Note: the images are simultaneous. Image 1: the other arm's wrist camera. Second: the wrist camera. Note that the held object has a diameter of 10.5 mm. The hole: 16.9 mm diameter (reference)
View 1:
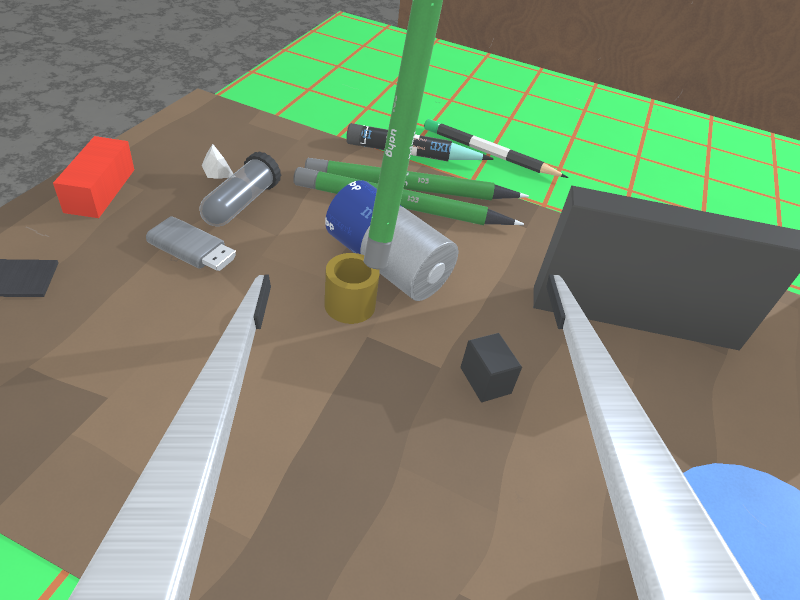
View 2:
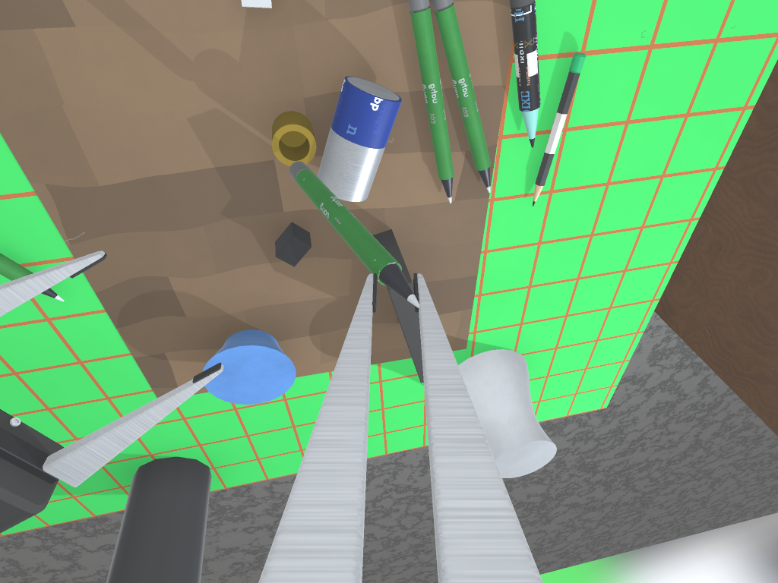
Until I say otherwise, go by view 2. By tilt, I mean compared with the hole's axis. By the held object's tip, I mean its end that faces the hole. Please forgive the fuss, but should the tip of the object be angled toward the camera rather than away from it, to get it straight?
Yes
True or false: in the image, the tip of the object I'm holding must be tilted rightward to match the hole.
True
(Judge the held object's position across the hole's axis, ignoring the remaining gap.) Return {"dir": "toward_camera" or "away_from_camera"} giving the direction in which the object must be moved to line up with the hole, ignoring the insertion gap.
{"dir": "toward_camera"}
